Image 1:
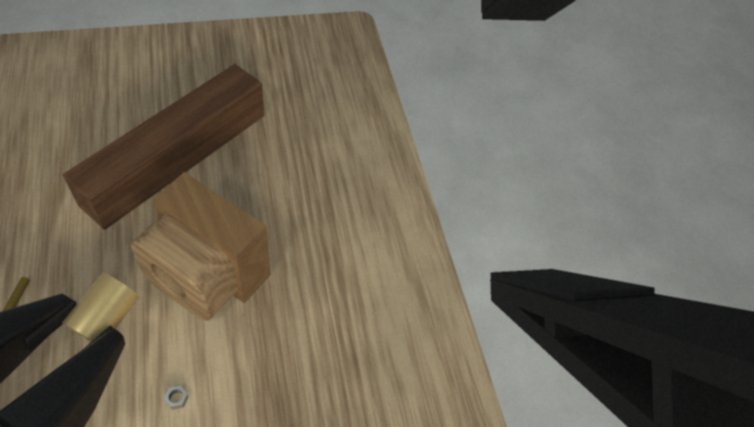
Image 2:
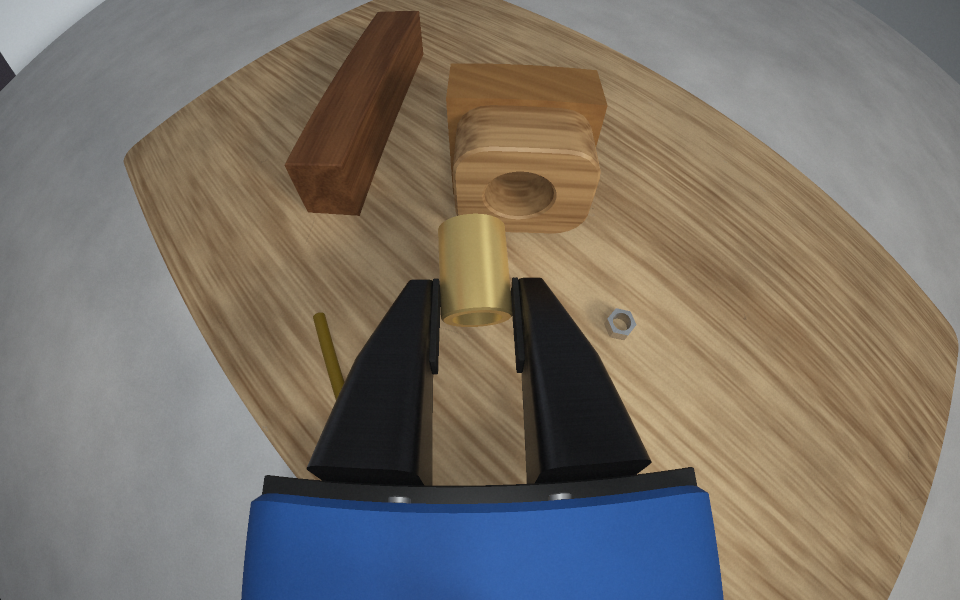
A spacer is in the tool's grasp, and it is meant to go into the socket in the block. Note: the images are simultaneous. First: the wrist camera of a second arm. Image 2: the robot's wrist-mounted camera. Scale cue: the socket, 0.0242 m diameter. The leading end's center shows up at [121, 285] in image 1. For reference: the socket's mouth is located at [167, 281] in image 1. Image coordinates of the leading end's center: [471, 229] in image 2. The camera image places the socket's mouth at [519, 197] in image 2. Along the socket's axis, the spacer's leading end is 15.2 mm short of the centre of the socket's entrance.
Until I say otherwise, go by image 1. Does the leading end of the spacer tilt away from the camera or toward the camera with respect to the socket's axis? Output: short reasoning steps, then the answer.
If it were straight, the spacer would be seen about 78° from end-on
It's seen about 85° from end-on
Its tail end leans 85 - 78 = 7° away from the camera, so its leading end points toward the camera
=> toward

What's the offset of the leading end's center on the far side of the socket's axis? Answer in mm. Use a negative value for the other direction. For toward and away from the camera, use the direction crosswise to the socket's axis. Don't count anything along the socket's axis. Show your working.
Image 1: leading end at [121, 285], socket at [167, 281]
Image 2: leading end at [471, 229], socket at [519, 197]
Let g be the gap along the axis, d the offset away from image 1's camera, and s the offset downward in image 1
s ≈ -14.7 mm
In image 1 it looks 16.3 mm out along the axis: 0.97 g + 0.25 d + 0.01 s = 16.3
In image 2 it looks -15.9 mm across the axis (right is positive): -0.56 d + 0.83 s = -15.9
Solving: g = 15.3 mm, d = 6.6 mm
=> +6.6

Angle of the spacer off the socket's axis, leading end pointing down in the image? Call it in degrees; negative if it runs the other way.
-9
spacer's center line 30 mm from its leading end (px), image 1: [81, 335]
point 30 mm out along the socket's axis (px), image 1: [122, 325]
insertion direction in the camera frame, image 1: [0.56, -0.65, 0.51]
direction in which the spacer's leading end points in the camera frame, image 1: [0.49, -0.78, 0.39]
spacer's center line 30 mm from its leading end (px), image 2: [477, 318]
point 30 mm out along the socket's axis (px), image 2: [521, 271]
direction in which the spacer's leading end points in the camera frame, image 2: [-0.07, -0.96, 0.29]
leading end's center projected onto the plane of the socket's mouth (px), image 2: [472, 193]
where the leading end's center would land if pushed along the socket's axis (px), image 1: [143, 264]

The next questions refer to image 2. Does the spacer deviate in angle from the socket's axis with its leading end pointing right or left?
left

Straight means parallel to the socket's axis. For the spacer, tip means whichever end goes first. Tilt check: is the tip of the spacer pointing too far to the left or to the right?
left

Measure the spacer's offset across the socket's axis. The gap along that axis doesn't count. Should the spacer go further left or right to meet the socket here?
right
